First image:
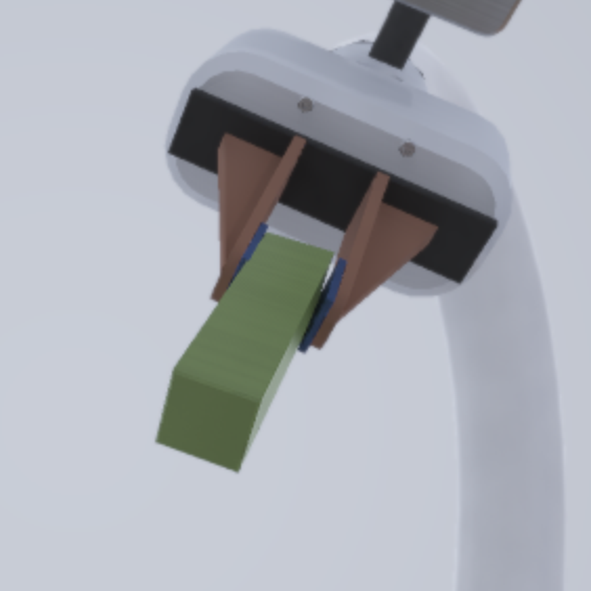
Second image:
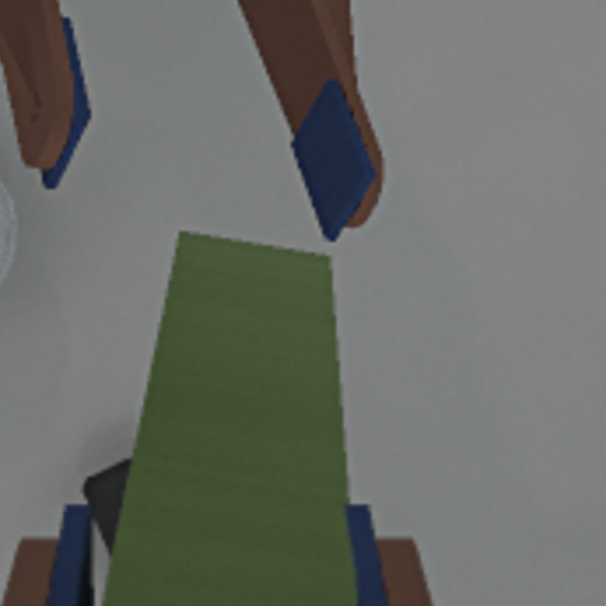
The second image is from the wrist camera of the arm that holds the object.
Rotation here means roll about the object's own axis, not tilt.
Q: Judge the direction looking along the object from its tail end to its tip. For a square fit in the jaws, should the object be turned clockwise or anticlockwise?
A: anticlockwise
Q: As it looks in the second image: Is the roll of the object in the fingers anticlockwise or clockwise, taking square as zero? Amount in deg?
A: 9° clockwise
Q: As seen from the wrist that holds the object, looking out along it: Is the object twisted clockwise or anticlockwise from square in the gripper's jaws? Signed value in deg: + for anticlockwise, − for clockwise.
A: -9
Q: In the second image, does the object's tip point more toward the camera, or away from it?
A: away
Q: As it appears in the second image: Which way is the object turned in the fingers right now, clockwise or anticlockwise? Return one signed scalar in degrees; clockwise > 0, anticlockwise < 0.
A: 9
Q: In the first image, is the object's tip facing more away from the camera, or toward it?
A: toward
